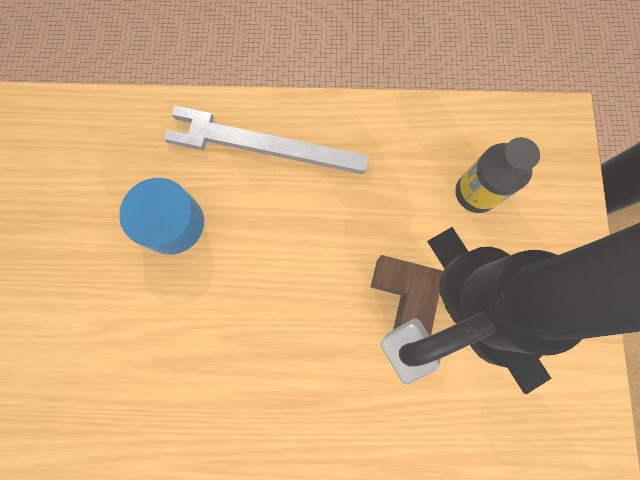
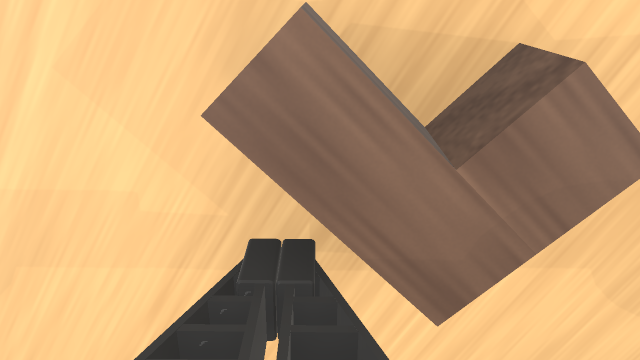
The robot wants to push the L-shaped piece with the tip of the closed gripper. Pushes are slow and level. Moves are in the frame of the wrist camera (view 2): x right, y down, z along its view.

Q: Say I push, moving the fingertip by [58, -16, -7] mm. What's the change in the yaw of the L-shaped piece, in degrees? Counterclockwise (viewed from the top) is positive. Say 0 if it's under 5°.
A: 42

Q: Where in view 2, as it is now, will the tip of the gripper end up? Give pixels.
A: [501, 210]
